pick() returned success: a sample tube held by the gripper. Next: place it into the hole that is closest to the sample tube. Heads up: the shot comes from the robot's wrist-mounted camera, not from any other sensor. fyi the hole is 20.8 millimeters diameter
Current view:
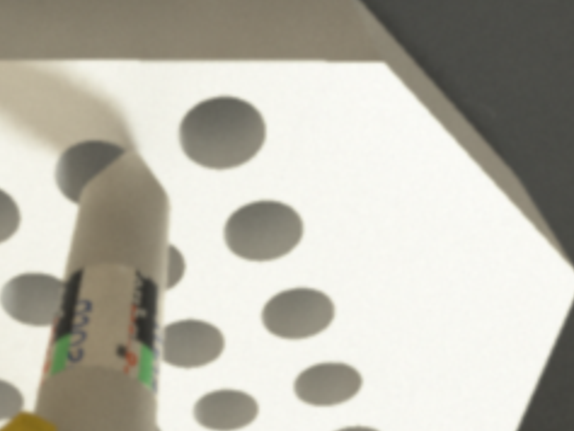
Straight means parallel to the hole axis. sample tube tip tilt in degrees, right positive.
4

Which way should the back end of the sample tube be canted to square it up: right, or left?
It should be canted right.

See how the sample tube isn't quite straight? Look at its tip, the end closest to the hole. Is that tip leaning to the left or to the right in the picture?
Right

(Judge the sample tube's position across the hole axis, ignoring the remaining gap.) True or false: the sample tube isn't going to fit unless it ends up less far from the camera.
False

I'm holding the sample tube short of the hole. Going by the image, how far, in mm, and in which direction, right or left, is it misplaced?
8.3 mm, right

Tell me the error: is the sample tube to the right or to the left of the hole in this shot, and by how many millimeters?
To the right, 8.3 millimeters

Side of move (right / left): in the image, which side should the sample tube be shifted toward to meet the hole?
Left
